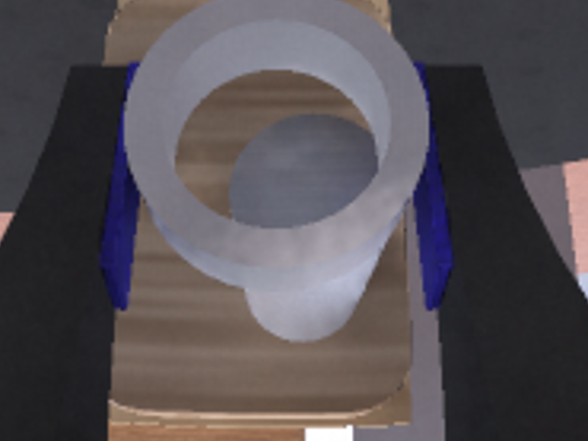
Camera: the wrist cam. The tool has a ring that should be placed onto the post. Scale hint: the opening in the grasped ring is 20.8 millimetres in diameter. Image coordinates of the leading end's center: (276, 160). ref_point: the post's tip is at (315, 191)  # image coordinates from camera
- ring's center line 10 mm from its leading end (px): (276, 126)
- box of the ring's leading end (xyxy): [140, 40, 412, 291]
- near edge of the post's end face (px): (310, 273)
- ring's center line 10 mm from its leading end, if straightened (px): (276, 126)
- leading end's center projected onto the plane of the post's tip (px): (276, 200)

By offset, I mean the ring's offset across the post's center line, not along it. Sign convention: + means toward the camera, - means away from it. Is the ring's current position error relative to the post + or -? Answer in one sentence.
The error is +.

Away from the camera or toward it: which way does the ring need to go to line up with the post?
away
